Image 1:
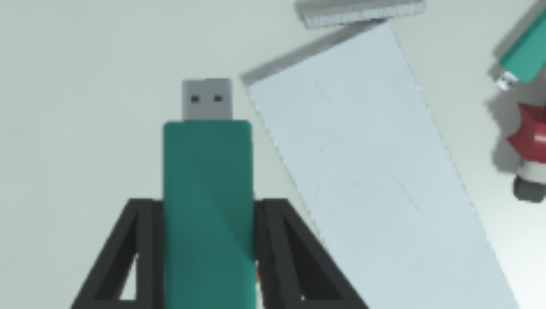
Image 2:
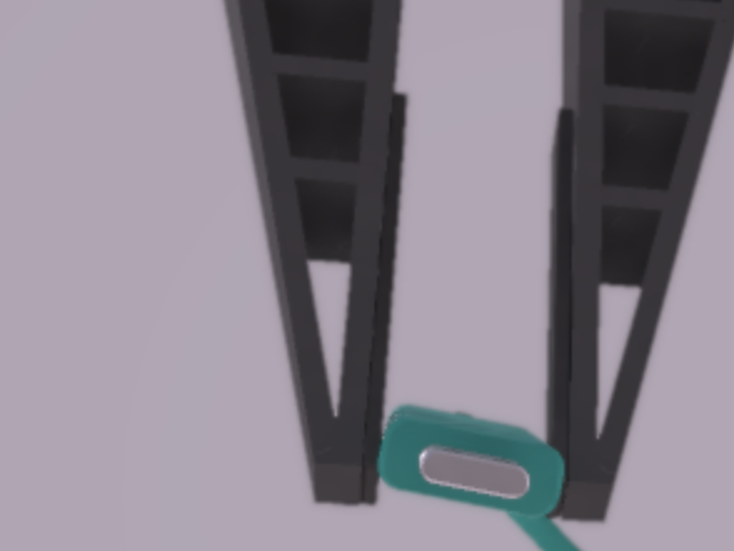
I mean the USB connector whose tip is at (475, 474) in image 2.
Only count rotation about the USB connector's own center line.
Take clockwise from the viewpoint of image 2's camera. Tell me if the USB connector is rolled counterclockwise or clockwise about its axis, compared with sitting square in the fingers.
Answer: clockwise
